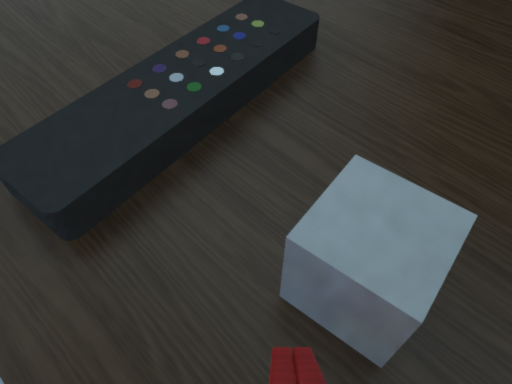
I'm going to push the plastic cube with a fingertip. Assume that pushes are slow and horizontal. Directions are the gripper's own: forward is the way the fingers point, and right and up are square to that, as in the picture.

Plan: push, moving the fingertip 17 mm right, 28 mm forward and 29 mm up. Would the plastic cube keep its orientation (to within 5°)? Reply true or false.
false

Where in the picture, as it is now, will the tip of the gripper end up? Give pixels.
(335, 250)

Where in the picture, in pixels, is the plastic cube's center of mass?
(368, 259)
